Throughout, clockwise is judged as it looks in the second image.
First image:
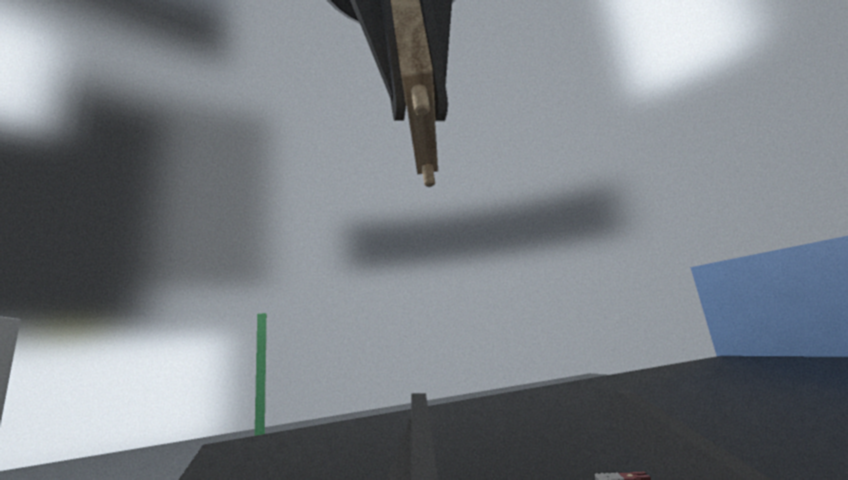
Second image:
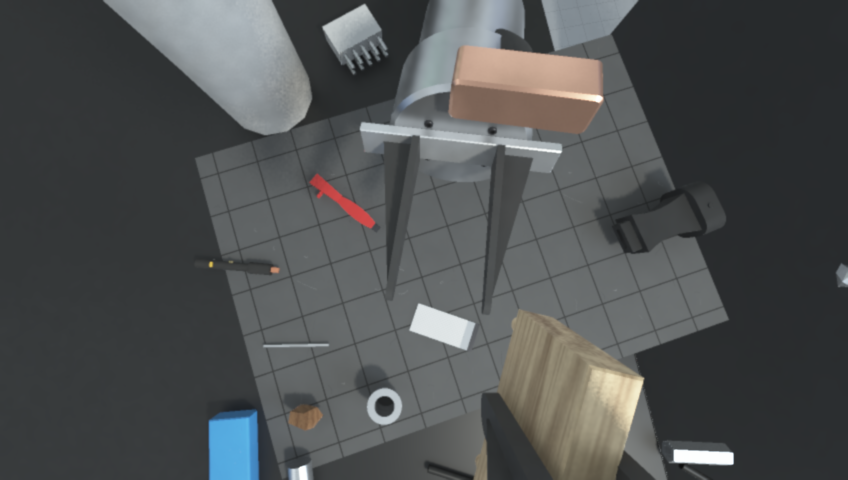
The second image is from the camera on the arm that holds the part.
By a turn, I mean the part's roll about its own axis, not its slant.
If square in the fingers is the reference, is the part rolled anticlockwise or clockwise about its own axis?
clockwise
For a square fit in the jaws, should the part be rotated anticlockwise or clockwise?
anticlockwise
